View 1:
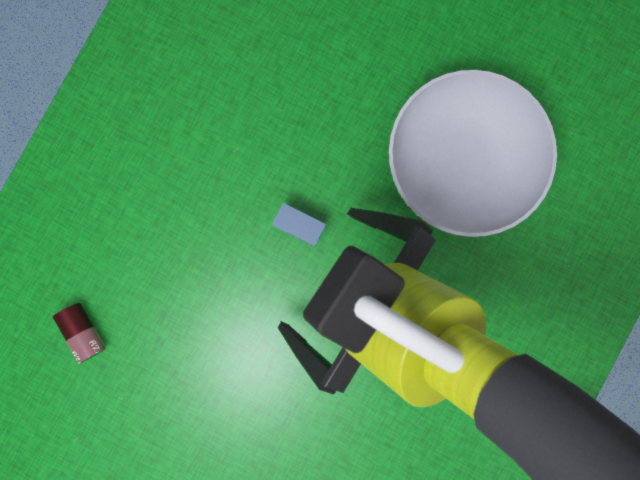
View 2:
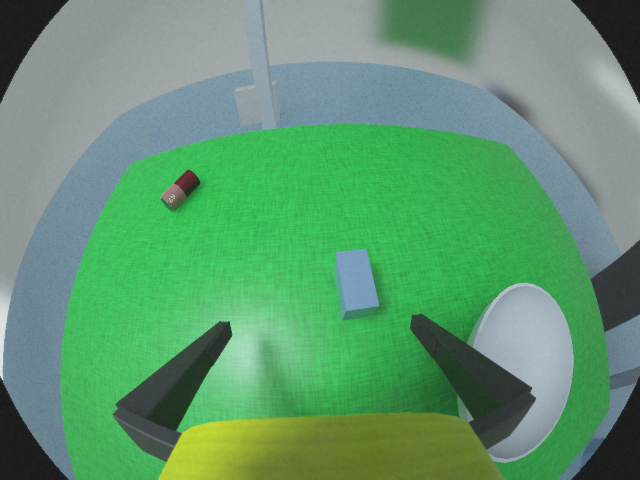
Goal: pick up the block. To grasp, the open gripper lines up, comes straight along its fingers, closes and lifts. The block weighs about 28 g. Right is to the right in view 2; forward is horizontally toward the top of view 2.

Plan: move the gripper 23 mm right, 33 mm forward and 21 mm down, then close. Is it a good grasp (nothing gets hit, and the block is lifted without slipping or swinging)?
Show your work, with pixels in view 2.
Open fingertips: (277, 290) and (421, 282)
Their height above the table: 19 mm
Way in: clear.
The fingers overlap it by 21 mm from their tips.
Width at the pads: 22 mm
Once gripped, the pads press on it head-on.
Weight: about 28 g
Center of mass: (353, 286)
The pads can hold that.
Answer: Yes

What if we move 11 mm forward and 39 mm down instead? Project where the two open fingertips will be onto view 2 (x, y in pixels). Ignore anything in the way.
(251, 323) and (391, 317)

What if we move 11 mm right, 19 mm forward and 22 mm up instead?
(238, 288) and (436, 278)
